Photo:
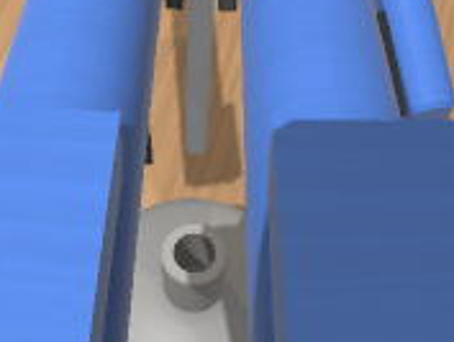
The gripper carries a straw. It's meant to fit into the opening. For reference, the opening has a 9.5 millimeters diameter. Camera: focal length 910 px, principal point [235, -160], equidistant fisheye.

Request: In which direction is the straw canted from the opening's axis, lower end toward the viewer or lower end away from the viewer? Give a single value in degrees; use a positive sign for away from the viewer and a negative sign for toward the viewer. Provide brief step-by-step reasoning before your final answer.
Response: If it were straight, the straw would be seen about 22° from end-on
It's seen about 26° from end-on
Its back end leans 26 - 22 = 4° away from the viewer, so its lower end points toward the viewer
So: -4
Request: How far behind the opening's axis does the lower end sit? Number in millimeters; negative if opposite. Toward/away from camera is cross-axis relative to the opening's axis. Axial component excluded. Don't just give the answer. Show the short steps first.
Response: Lower end at [195, 145], opening at [194, 253]
Gap along the axis ≈ 15.2 mm
Pushed straight in, it lands at [194, 170]
Its miss has a component of 83.0 px away from the viewer
Scale that way ≈ 4.07 px/mm
Offset = 83.0 / 4.07 = 20.4 mm
So: 20.4
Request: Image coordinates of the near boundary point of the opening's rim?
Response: [193, 273]
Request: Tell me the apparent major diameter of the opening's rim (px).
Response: 43
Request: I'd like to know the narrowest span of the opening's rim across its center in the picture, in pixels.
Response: 39
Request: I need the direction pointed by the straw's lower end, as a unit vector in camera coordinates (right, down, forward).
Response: [-0.05, 0.71, 0.70]
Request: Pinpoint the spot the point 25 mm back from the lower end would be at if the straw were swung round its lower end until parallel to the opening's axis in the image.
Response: [197, 97]
